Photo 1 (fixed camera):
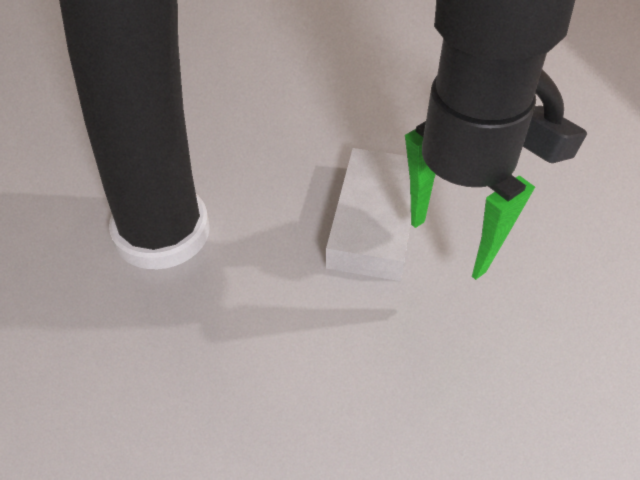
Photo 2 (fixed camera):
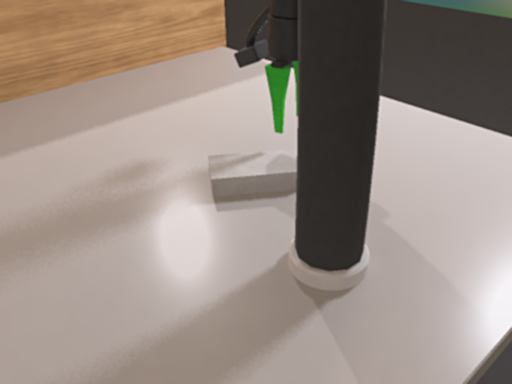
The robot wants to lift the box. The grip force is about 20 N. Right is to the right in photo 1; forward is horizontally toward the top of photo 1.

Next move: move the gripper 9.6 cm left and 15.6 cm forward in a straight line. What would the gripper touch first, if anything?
Nothing
